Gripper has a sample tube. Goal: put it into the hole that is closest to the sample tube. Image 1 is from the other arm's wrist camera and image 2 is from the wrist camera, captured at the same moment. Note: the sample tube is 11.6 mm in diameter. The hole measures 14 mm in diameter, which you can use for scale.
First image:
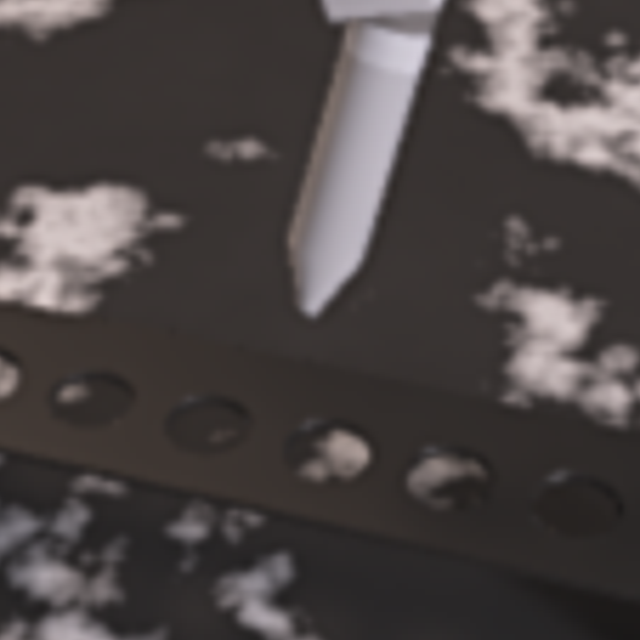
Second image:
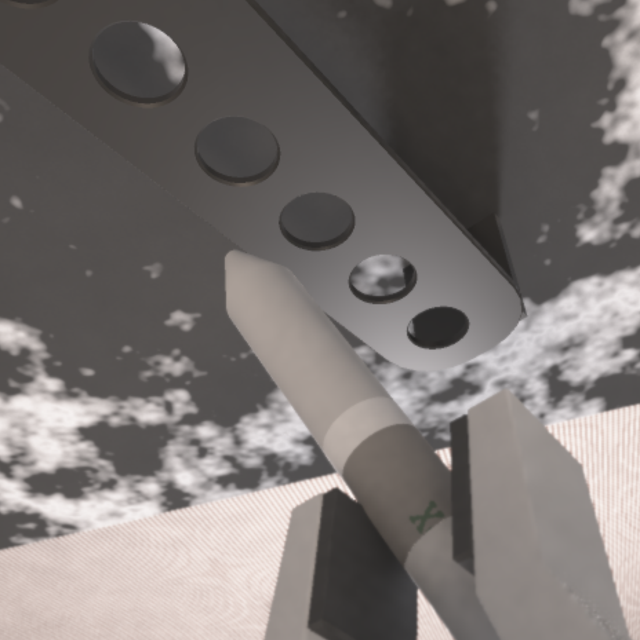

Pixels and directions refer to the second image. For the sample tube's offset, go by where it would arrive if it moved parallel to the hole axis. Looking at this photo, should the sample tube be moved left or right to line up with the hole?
It should be moved right.
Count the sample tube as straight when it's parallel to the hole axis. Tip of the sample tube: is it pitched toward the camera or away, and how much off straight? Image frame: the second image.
Away, 7°
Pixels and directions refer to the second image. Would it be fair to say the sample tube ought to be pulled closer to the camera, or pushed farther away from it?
pushed
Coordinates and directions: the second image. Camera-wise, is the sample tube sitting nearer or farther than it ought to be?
nearer
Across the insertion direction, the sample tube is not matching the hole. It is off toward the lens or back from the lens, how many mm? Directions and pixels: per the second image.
Toward the lens, 2.5 mm.
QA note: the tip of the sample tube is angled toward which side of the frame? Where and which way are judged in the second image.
Left
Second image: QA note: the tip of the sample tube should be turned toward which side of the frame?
Right
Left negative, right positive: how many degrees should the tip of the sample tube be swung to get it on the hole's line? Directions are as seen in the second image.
23°
